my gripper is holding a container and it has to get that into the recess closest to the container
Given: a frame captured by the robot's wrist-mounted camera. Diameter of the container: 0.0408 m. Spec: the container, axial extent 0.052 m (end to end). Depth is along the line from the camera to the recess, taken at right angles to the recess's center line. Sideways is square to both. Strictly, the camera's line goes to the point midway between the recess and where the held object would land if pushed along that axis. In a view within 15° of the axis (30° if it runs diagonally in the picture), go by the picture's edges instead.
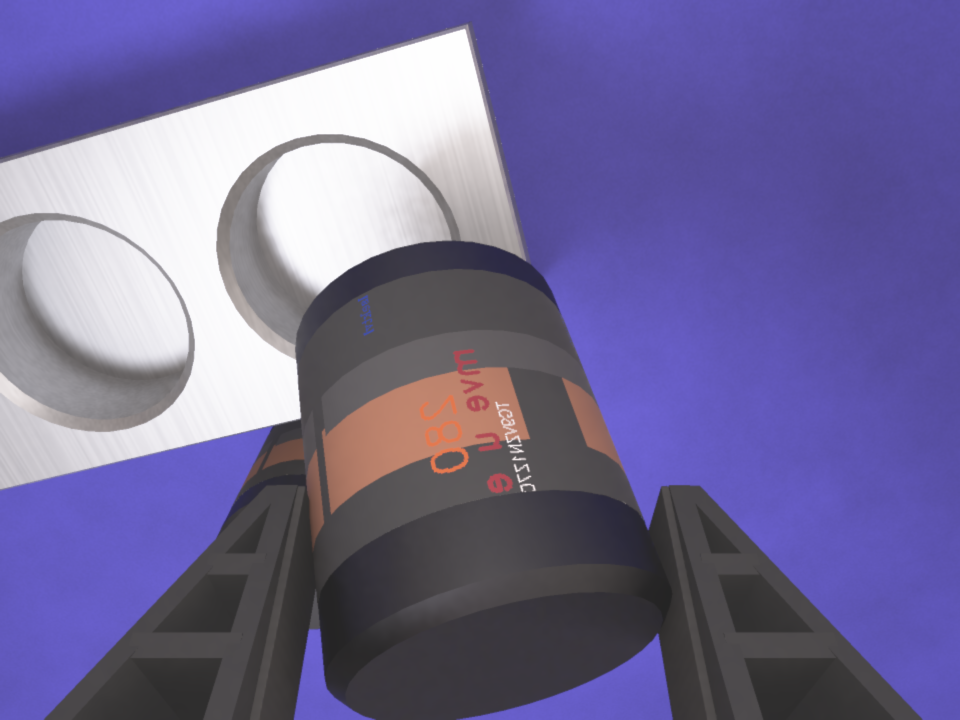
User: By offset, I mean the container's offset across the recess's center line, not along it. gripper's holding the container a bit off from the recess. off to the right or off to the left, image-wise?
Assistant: to the right

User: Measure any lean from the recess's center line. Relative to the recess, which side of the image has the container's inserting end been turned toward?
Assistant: Left

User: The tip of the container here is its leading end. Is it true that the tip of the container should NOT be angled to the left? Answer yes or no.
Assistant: yes

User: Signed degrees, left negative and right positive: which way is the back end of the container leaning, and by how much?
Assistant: +21.3°

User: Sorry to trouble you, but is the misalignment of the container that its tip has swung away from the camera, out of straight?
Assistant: No

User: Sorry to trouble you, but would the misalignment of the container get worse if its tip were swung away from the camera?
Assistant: No
